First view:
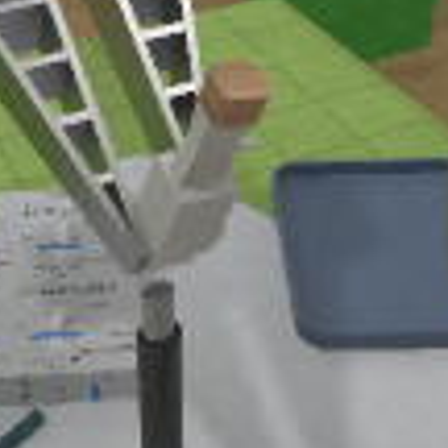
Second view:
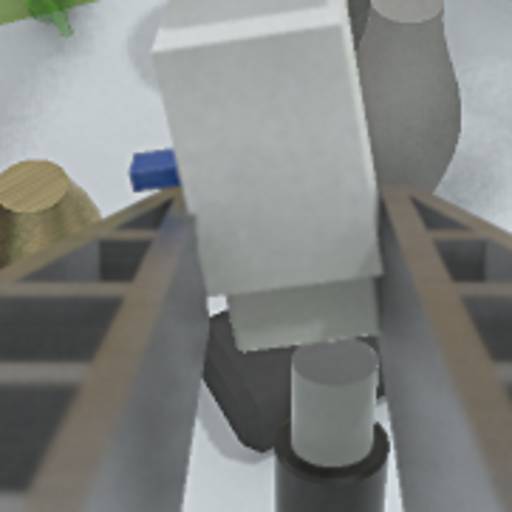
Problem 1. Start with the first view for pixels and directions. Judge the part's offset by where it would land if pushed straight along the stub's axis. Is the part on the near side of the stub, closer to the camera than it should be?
No

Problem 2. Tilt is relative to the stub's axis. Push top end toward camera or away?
away

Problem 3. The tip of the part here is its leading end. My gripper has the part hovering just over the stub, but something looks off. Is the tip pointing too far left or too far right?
Too far left.

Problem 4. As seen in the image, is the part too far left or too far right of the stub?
Too far right
